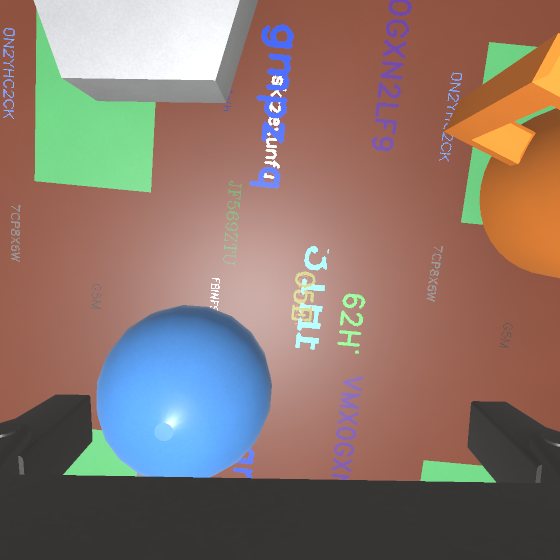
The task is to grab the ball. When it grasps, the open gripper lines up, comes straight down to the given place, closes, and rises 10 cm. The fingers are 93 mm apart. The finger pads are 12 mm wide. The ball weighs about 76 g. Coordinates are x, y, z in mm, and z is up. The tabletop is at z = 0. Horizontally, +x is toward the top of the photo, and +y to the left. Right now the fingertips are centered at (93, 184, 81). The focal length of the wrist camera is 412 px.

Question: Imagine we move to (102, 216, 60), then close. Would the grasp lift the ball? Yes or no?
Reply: No

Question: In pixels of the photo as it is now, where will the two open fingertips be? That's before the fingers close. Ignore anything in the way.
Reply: (15, 356) and (329, 361)

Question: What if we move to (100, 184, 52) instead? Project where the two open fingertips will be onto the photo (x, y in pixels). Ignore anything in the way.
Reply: (133, 353) and (428, 358)
